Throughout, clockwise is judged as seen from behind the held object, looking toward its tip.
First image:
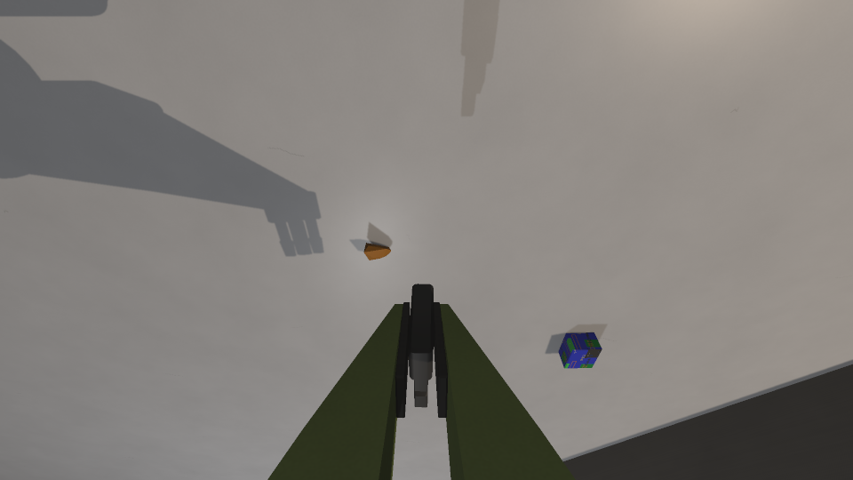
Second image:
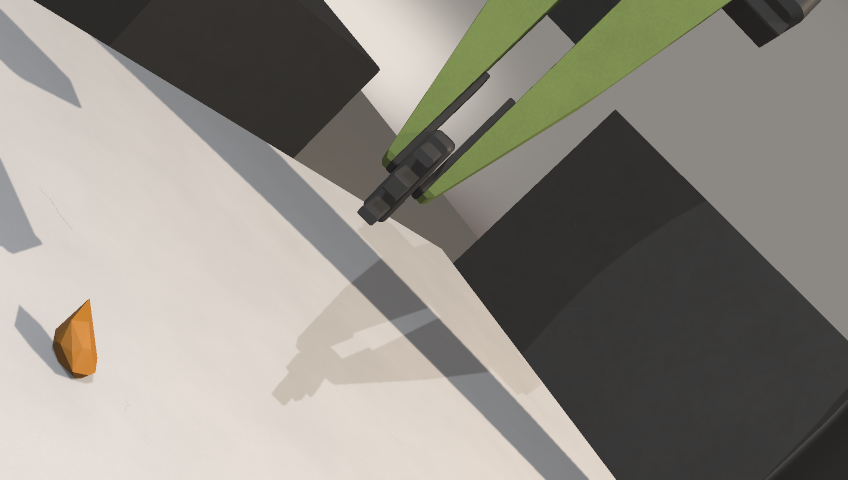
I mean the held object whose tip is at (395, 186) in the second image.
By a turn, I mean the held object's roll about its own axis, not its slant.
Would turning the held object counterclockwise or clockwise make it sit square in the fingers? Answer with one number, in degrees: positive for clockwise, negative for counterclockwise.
-1.6
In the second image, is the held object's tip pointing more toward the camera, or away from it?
Toward
